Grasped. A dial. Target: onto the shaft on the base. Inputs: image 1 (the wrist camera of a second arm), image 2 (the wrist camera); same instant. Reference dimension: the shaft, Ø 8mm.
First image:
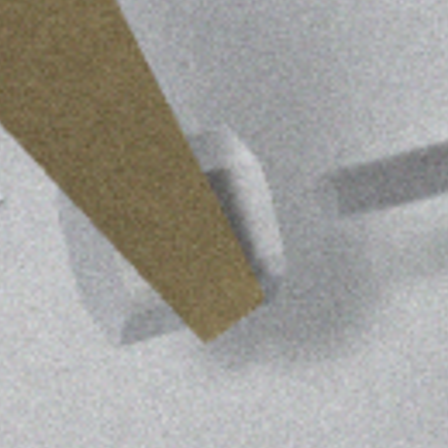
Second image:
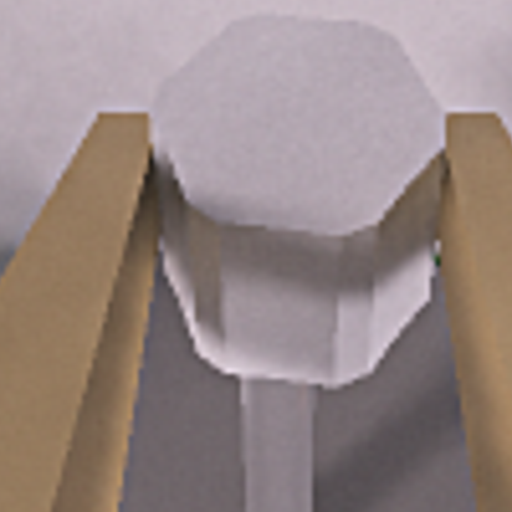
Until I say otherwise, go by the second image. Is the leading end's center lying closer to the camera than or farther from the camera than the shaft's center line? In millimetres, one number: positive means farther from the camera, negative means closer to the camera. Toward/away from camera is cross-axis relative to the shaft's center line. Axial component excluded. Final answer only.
0.6

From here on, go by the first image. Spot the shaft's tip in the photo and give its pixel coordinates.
(327, 197)

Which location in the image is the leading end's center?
(248, 215)

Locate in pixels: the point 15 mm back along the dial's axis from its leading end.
(149, 240)

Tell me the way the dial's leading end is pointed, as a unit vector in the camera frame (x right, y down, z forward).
[0.82, -0.26, 0.51]

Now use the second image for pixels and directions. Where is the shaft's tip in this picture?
(276, 340)

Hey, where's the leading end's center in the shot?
(297, 269)

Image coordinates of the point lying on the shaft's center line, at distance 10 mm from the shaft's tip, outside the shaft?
(276, 284)

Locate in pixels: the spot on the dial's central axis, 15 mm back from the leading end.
(298, 175)

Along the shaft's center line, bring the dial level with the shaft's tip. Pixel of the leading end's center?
(297, 335)

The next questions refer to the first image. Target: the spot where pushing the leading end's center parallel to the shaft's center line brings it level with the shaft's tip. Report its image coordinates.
(321, 196)
